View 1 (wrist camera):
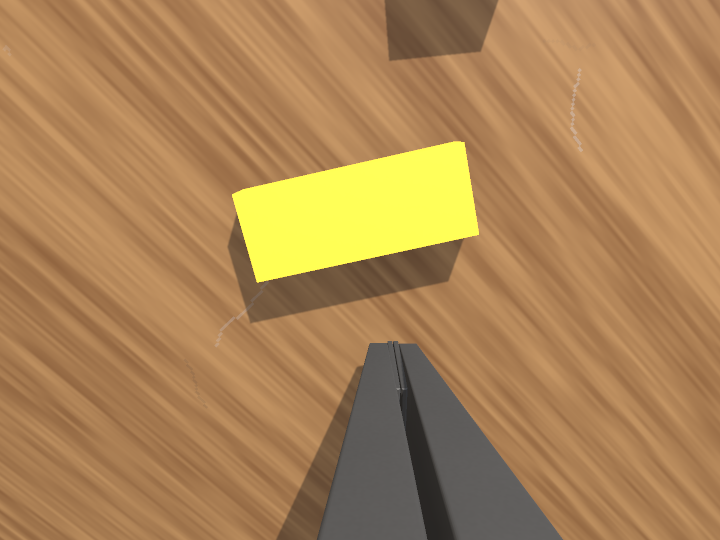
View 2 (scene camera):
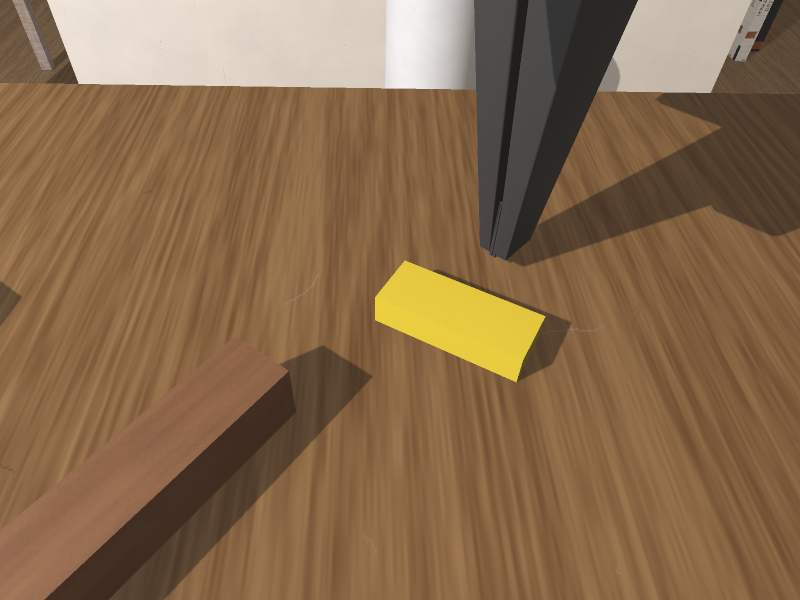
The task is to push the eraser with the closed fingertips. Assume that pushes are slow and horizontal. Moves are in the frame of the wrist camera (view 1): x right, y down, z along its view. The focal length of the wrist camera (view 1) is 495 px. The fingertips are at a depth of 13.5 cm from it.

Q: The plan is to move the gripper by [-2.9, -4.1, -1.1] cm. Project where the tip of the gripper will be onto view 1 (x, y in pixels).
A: [279, 216]

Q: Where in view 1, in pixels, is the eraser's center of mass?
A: [356, 211]

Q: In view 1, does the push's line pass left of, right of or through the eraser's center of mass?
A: Left of it

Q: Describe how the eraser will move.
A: It slides, and turns clockwise by about 40° (seen from above).
